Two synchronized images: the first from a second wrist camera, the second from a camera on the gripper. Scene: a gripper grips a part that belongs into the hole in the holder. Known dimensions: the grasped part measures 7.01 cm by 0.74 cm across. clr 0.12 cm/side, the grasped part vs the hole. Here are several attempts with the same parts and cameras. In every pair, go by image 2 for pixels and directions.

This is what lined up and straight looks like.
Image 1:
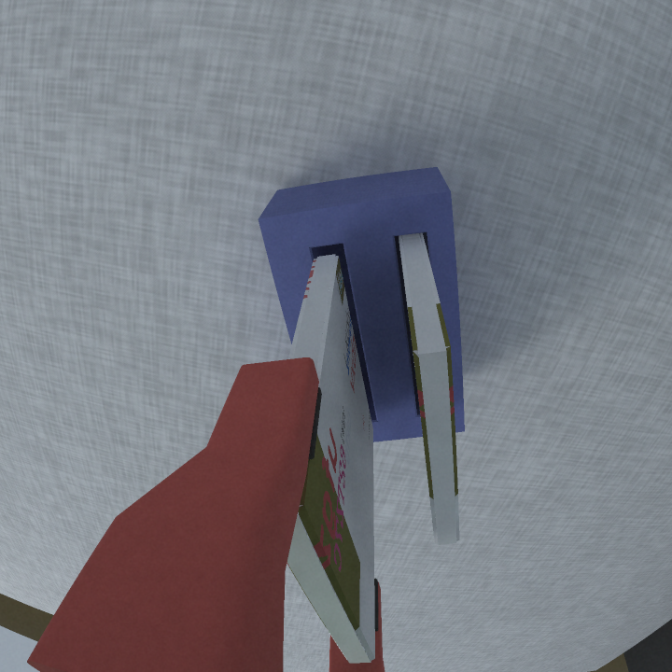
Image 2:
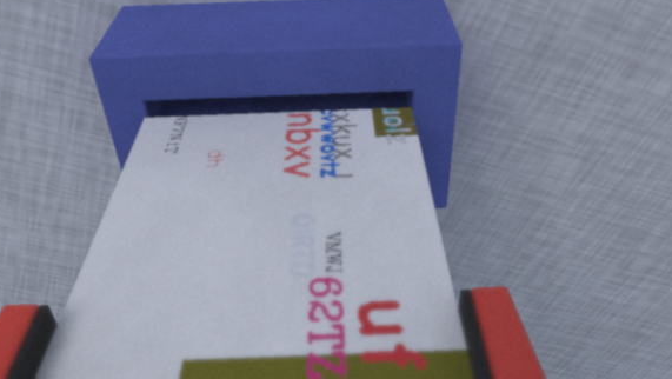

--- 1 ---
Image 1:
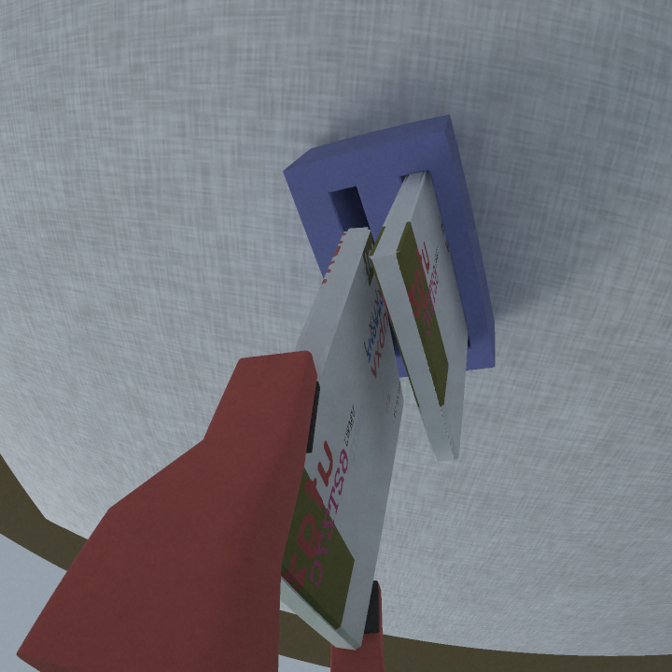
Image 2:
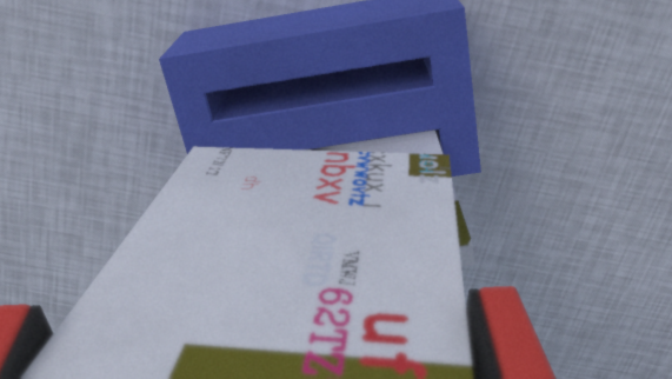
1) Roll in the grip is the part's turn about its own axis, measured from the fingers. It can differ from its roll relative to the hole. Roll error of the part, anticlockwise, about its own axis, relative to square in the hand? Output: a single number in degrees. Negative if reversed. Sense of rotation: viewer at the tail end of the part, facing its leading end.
0
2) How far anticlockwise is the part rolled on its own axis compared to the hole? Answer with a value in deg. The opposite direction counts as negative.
-8
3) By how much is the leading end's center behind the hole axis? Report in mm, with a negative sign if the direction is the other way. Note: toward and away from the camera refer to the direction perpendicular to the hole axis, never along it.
8.3
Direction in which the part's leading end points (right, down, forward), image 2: [0.13, -0.37, 0.92]
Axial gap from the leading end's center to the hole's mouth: 31.5 mm

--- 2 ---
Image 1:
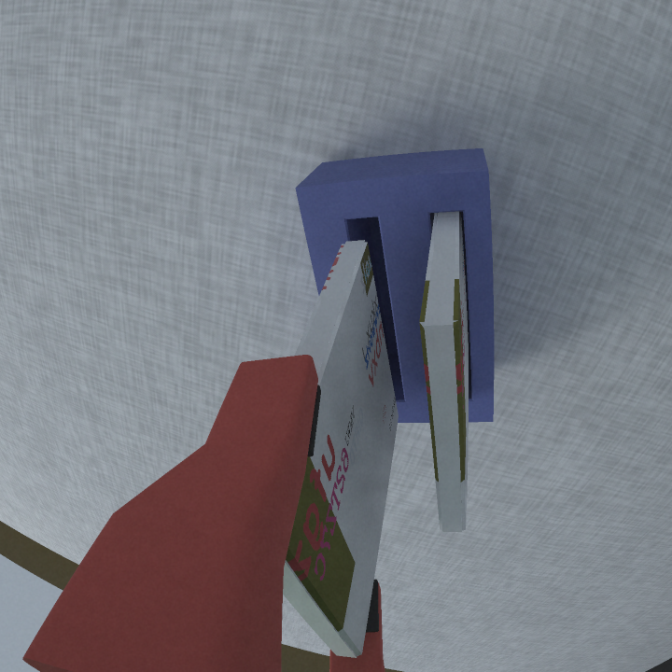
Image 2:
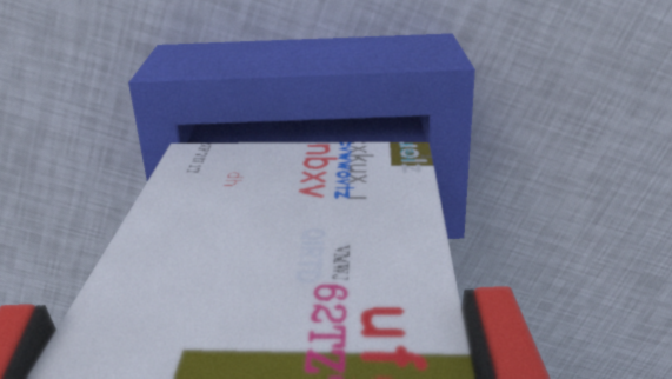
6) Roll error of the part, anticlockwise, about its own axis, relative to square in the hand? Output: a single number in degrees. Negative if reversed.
0
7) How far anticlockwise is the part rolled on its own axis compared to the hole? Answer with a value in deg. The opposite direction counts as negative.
0
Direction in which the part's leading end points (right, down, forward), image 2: [0.05, -0.41, 0.91]
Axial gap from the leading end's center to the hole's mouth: 9.4 mm

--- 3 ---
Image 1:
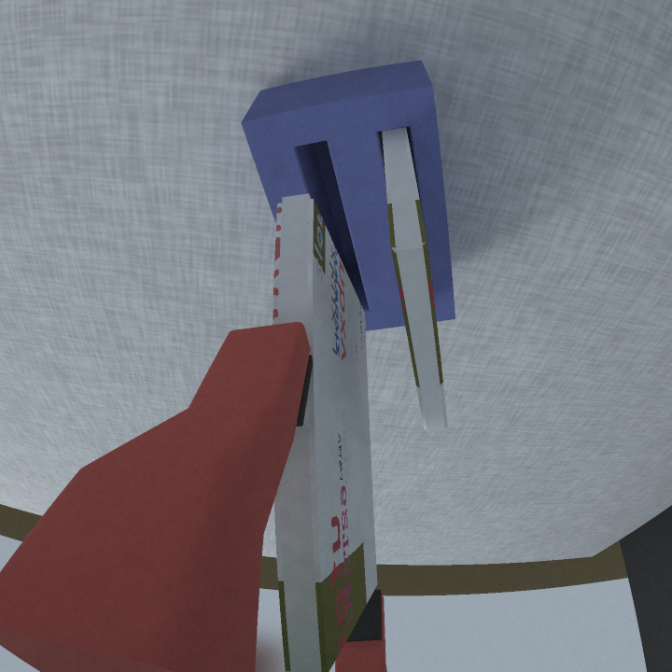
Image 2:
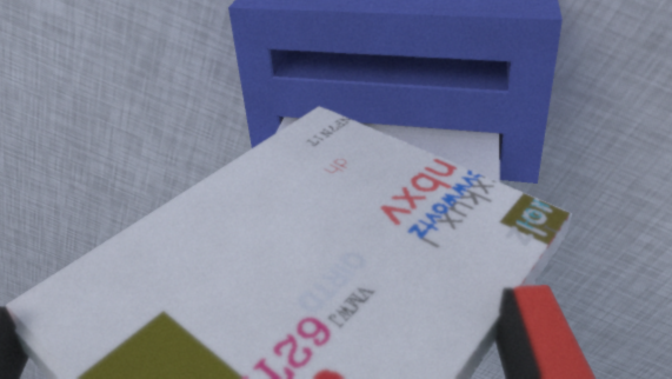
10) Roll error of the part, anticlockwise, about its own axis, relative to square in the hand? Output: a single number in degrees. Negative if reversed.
-1
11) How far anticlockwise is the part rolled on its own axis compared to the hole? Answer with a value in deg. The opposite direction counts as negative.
-2
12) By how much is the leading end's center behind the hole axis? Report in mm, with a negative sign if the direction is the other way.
1.1
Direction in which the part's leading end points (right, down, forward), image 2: [0.64, -0.40, 0.66]
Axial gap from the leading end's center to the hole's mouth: 37.2 mm

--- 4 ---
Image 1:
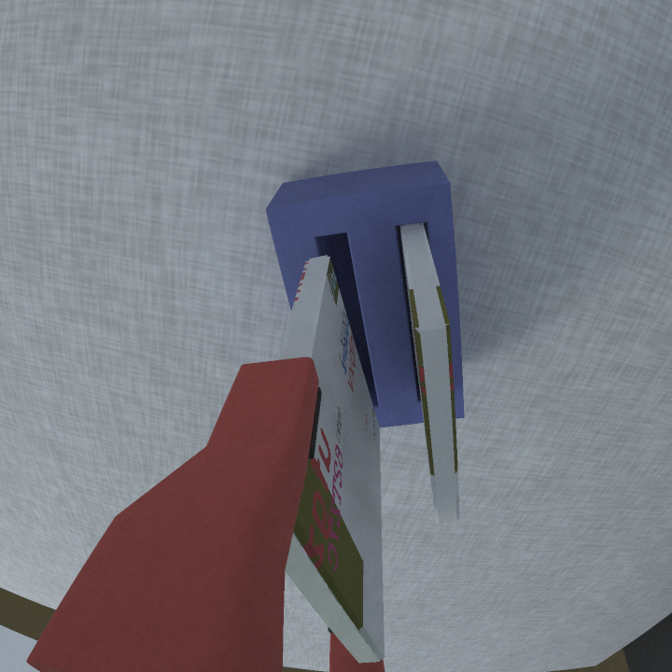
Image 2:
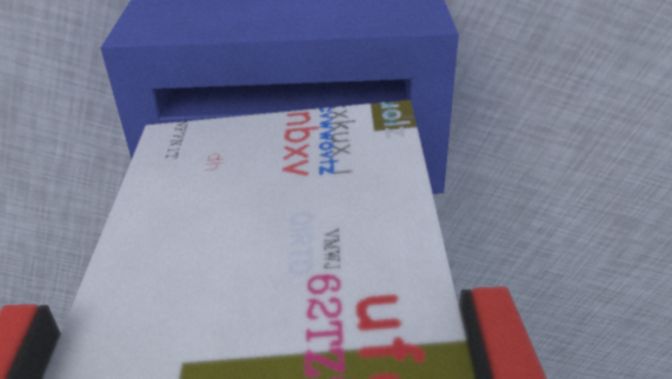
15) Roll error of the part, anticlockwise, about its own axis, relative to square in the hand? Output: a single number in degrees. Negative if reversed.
4
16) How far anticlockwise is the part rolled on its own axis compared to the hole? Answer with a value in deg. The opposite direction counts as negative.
4
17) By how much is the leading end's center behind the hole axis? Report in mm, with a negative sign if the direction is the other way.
-0.8
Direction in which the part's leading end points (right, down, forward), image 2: [-0.02, -0.55, 0.84]
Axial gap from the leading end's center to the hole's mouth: 11.6 mm
